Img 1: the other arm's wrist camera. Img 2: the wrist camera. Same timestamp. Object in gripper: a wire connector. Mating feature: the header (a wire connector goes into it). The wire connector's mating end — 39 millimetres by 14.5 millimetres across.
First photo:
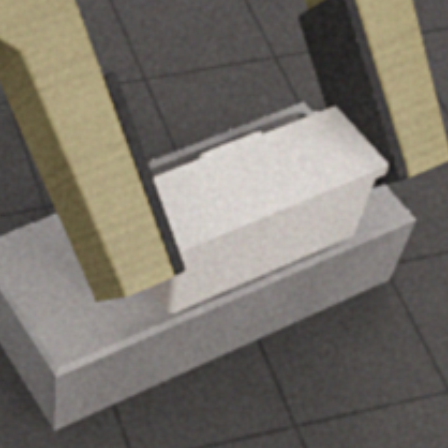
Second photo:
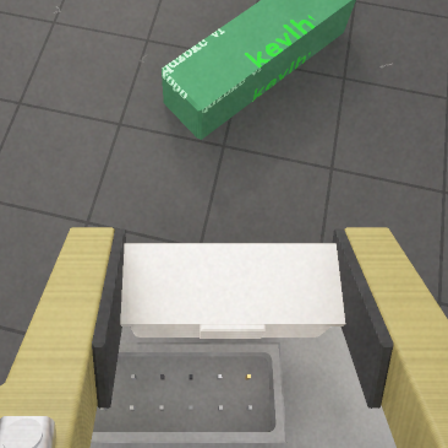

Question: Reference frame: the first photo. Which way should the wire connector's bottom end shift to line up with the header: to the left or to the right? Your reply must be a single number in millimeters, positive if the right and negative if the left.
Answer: -4.1
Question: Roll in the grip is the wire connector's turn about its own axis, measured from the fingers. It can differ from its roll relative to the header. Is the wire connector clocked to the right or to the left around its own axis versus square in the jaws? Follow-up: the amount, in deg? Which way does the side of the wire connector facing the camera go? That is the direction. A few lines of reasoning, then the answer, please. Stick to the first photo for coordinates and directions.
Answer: Across its lower end, its midline runs from [146, 285] to [333, 206]
Square in the fingers, that would run from [146, 285] to [333, 206]
So it's rolled about 0°
So: 0°
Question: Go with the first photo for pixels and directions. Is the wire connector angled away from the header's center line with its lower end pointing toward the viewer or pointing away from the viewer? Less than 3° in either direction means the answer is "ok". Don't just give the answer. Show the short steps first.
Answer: If it were straight, the wire connector would be seen about 42° from end-on
It's seen about 42° from end-on
Its tail end leans 42 - 42 = 0°
So: ok
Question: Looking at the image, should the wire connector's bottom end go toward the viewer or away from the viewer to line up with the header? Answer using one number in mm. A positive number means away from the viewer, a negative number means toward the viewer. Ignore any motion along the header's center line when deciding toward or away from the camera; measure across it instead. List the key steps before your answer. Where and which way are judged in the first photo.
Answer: Lower end at [242, 245], header at [236, 169]
Gap along the axis ≈ 2.5 mm
Pushed straight in, it lands at [240, 254]
Its miss has a component of 82.2 px toward the viewer
Scale that way ≈ 4.16 px/mm
Offset = 82.2 / 4.16 = 19.8 mm
So: 19.8
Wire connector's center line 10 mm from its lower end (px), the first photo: [252, 204]
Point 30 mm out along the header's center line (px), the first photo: [267, 33]
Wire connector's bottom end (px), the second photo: [226, 301]
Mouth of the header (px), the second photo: [176, 391]
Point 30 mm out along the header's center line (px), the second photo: [172, 376]
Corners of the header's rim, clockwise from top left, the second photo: [81, 352], [271, 352], [276, 432], [75, 432]
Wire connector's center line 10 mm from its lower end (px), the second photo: [229, 290]
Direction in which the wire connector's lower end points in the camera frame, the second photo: [0.00, 0.44, 0.90]
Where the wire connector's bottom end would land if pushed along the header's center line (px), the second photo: [225, 304]
